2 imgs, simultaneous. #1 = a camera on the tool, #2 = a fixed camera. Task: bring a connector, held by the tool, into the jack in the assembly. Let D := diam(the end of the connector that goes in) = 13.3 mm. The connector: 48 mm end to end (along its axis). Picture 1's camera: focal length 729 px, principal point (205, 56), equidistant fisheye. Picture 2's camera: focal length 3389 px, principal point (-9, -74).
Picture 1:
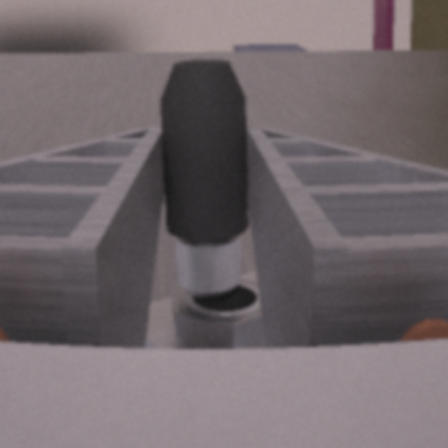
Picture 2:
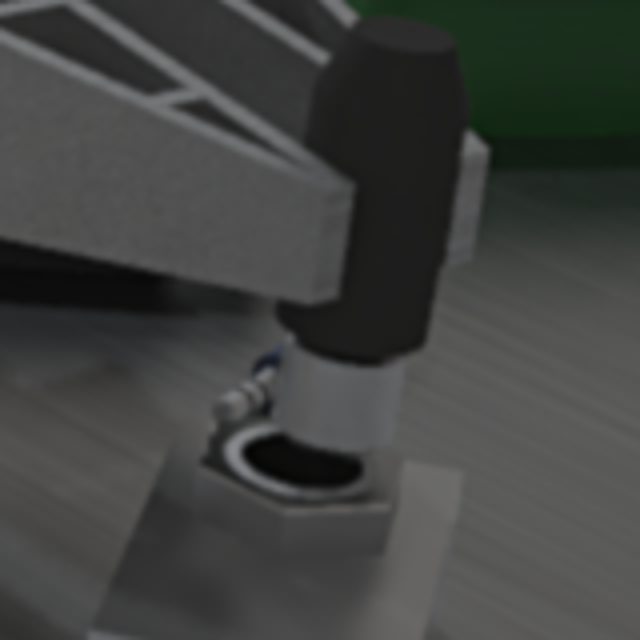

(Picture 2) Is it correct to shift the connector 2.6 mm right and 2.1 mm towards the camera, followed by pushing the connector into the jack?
No. That move goes the wrong way. Move the connector 2.6 mm left and 2.1 mm towards the camera. Then push it straight in.
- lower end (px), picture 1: (209, 287)
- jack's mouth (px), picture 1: (225, 297)
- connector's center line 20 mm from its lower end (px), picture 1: (206, 198)
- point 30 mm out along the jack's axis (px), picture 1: (226, 161)
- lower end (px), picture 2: (329, 440)
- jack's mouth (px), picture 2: (302, 461)
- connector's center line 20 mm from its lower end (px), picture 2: (359, 273)
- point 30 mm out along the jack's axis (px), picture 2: (340, 210)
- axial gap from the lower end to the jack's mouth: 2.0 mm
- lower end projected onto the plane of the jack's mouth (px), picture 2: (326, 456)
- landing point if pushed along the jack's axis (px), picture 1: (209, 296)
